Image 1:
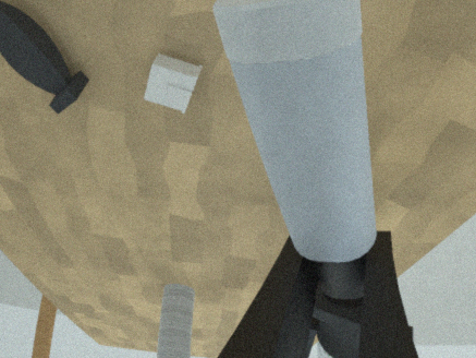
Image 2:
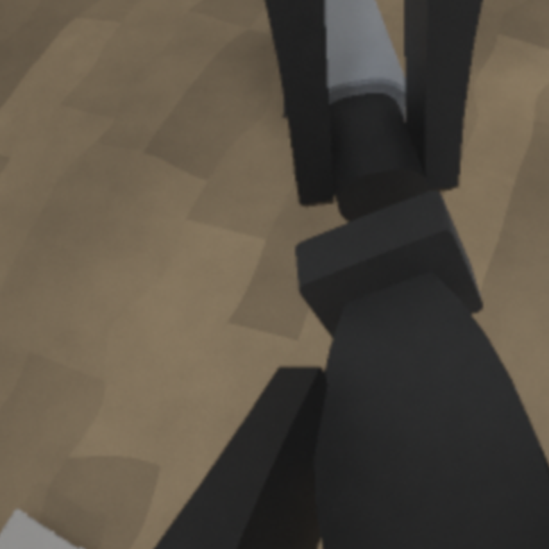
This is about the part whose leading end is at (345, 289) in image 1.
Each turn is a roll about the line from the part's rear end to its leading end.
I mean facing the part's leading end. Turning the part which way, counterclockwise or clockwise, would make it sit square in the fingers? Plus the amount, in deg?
12 degrees counterclockwise
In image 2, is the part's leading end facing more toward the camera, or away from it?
away
